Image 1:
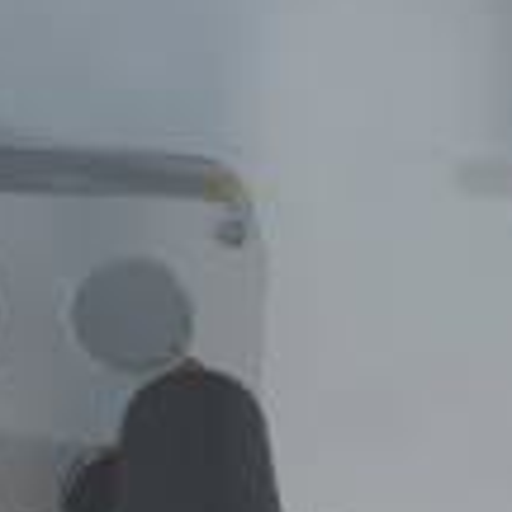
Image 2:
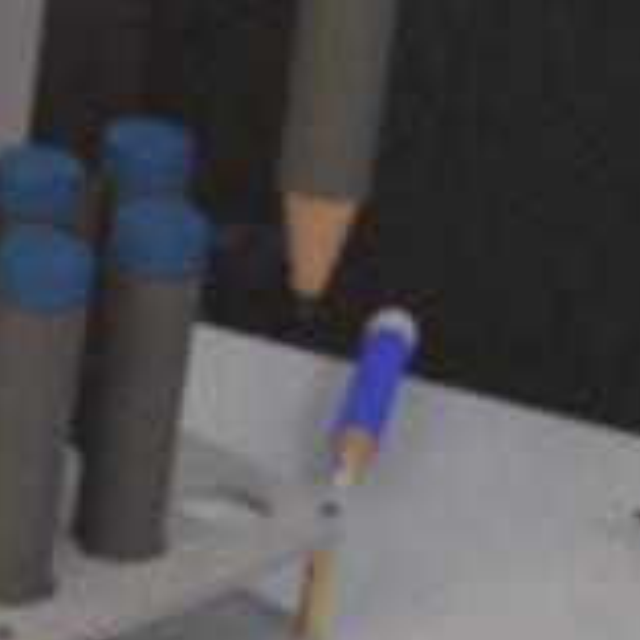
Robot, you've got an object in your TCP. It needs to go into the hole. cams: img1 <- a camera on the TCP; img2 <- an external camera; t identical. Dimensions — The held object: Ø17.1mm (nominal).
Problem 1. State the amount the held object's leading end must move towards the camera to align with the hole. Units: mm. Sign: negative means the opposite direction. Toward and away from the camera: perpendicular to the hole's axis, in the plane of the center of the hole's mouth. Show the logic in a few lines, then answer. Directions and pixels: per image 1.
Image 1: leading end at [188, 361], hole at [128, 319]
Image 2: leading end at [303, 321], hole at [222, 500]
Let g be the gap along the axis, d the offset away from image 1's camera, and s the offset to the right in image 1
s ≈ 8.0 mm
In image 1 it looks 5.8 mm out along the axis: 0.3 g + 0.95 d - 0.05 s = 5.8
In image 2 it looks 35.6 mm out along the axis: 0.91 g - 0.36 d - 0.21 s = 35.6
Solving: g = 38.7 mm, d = -5.7 mm
Final answer: -5.7
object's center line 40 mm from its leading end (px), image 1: [195, 480]
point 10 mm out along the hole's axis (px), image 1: [129, 339]
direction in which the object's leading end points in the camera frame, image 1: [-0.01, -0.38, 0.93]
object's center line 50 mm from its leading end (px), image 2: [340, 66]
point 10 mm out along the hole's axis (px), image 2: [229, 453]
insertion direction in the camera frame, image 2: [-0.14, 0.89, 0.43]
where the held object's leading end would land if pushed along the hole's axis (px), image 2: [272, 506]
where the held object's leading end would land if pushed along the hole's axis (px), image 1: [178, 280]
